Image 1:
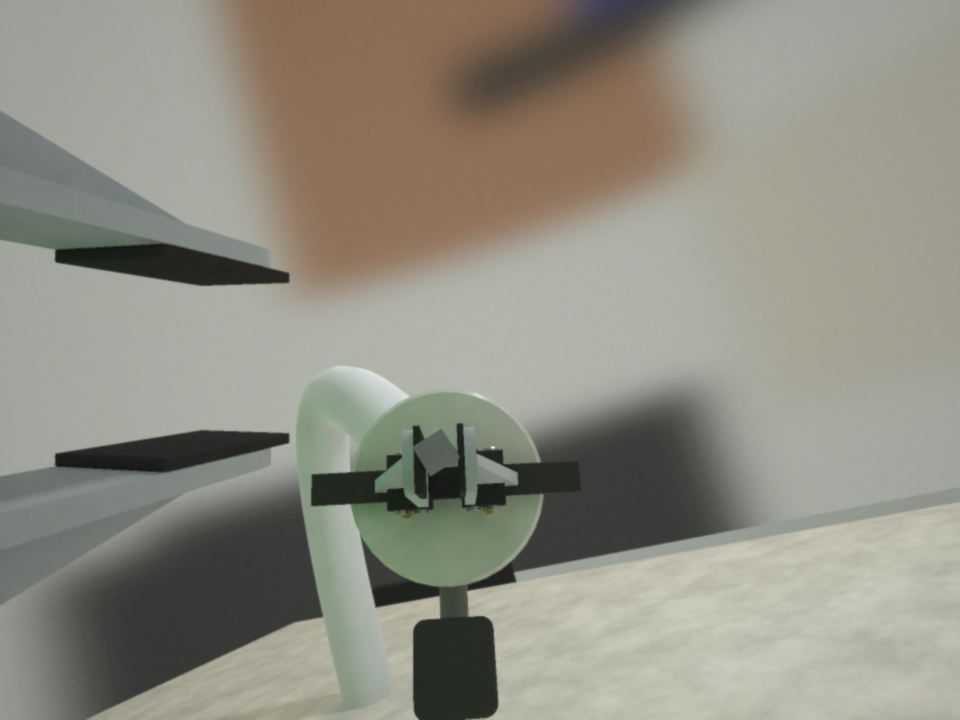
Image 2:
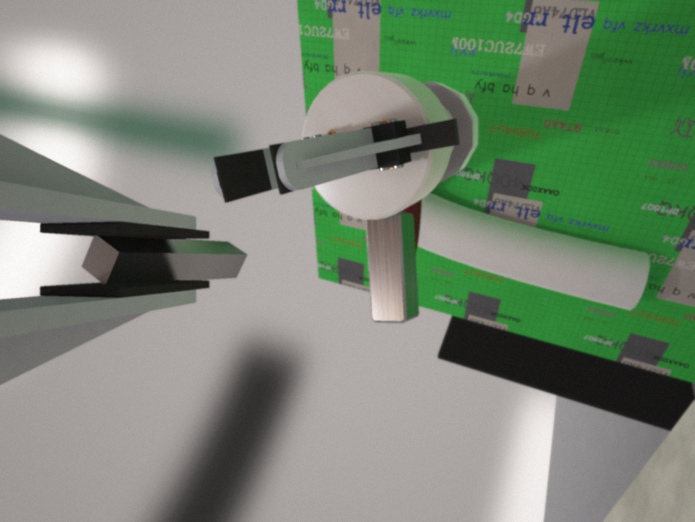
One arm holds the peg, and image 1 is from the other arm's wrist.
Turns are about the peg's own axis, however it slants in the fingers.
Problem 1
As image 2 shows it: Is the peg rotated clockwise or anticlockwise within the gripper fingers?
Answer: clockwise
